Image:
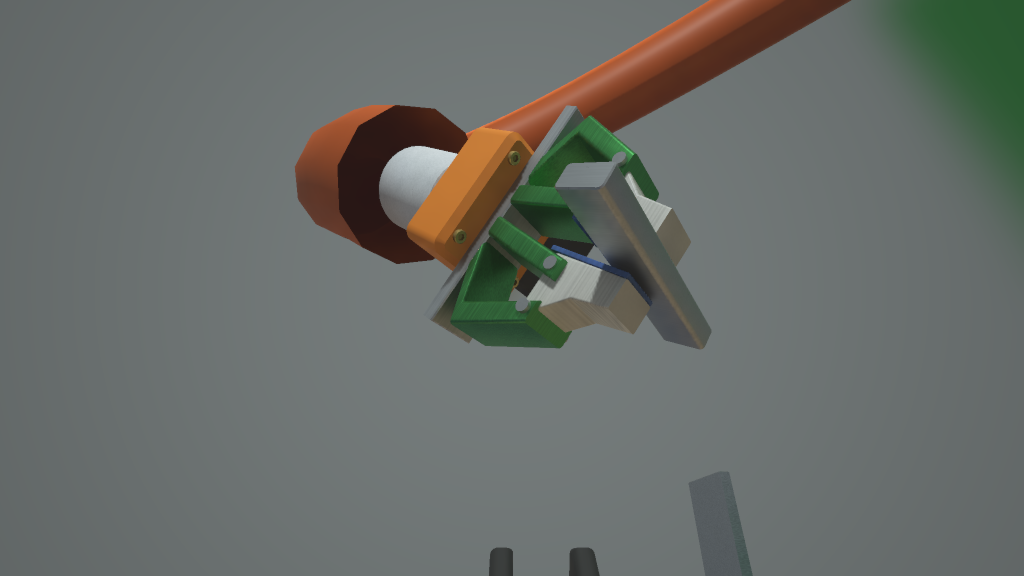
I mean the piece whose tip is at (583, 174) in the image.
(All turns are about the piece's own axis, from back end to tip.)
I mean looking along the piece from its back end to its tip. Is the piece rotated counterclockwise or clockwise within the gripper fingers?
clockwise

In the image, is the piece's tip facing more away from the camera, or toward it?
toward

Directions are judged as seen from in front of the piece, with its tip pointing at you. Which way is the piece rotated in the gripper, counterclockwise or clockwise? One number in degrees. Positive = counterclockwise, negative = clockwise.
9.4
